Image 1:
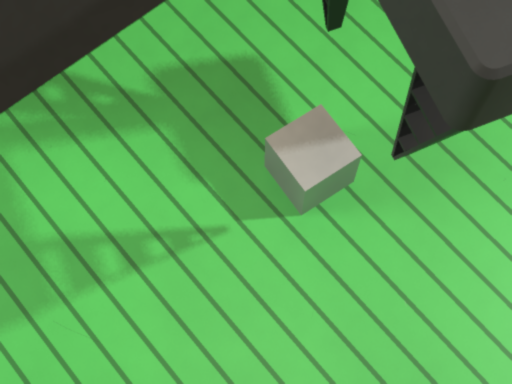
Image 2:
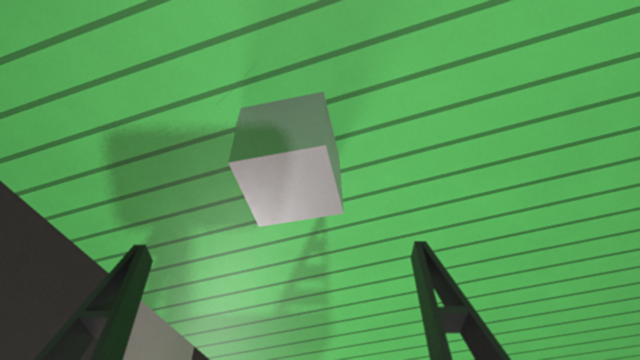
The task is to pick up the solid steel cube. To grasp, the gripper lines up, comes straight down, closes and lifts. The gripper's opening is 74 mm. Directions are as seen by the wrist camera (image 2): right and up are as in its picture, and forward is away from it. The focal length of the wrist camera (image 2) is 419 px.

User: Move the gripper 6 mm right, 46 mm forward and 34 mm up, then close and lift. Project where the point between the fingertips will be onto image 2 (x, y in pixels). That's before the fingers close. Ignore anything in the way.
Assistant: [308, 145]

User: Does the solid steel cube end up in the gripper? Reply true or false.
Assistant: true
